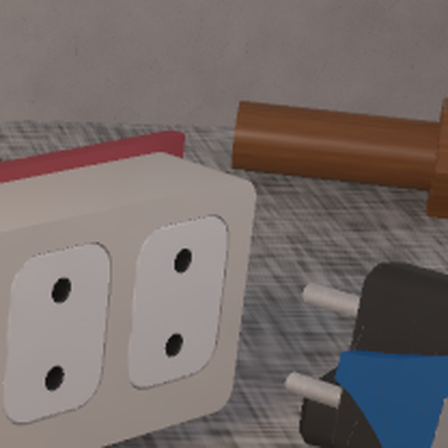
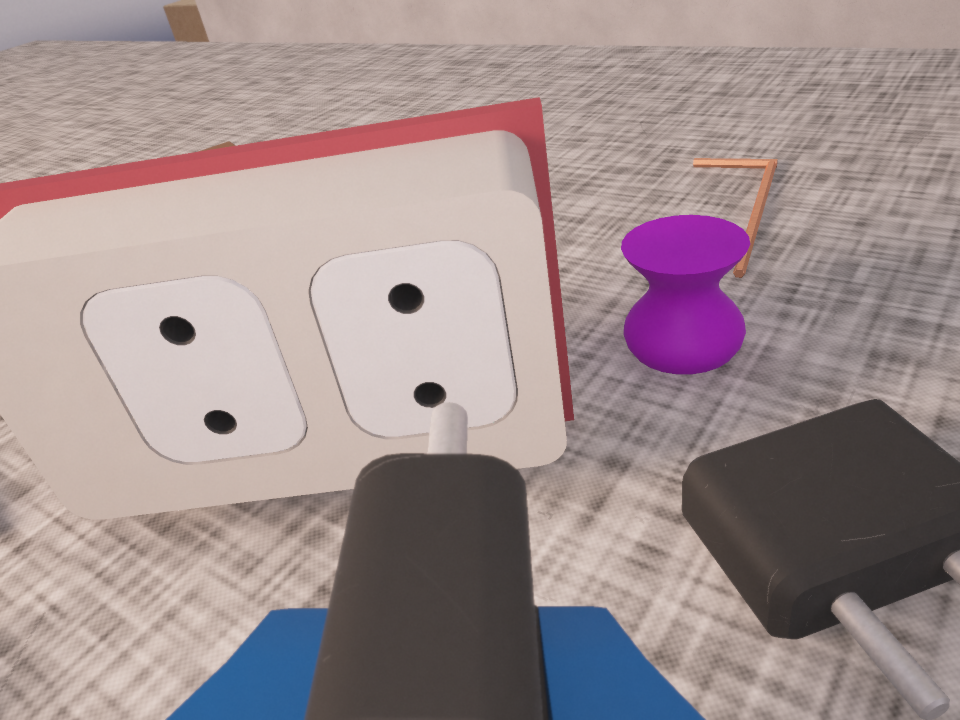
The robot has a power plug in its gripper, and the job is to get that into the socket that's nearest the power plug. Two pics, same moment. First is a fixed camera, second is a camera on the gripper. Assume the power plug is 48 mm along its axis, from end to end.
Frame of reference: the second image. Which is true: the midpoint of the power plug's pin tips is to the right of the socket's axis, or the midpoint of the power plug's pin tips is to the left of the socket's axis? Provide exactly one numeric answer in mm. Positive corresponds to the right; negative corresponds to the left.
+5.5
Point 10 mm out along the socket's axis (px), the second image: (415, 387)

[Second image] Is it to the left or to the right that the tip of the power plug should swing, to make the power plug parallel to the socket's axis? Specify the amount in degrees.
1° left
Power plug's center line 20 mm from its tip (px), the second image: (443, 601)

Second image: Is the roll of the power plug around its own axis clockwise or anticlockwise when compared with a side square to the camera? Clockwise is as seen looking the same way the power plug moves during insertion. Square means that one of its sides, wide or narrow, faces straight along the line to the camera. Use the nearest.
Anticlockwise
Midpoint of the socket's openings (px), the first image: (178, 303)
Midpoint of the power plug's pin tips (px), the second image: (450, 474)
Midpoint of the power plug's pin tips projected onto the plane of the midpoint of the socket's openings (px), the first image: (196, 298)
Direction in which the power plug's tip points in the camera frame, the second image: [0.00, -0.54, 0.84]
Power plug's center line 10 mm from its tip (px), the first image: (335, 348)

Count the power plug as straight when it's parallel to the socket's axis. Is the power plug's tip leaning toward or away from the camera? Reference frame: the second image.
It's leaning away from the camera.

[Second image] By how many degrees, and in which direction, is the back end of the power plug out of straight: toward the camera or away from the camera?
3°, toward the camera
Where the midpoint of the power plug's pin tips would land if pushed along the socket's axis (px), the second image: (453, 343)

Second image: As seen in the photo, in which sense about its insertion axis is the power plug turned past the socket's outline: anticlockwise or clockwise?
clockwise

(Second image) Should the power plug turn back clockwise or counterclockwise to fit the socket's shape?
counterclockwise

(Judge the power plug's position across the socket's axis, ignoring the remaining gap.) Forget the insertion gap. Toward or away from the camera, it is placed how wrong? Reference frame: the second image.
Too much toward the camera

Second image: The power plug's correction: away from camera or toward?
Away from the camera.
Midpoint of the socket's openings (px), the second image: (418, 349)
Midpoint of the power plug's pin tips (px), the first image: (299, 337)
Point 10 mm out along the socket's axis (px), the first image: (212, 316)

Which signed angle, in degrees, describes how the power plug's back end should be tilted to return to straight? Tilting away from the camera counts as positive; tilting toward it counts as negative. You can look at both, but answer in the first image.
+2°

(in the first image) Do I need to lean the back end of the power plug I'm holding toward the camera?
No.

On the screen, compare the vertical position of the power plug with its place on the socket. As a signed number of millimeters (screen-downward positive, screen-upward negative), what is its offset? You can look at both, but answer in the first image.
-2.5 mm

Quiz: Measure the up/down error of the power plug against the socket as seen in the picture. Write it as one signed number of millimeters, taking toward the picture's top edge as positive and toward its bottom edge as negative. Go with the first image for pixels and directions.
+2.5 mm
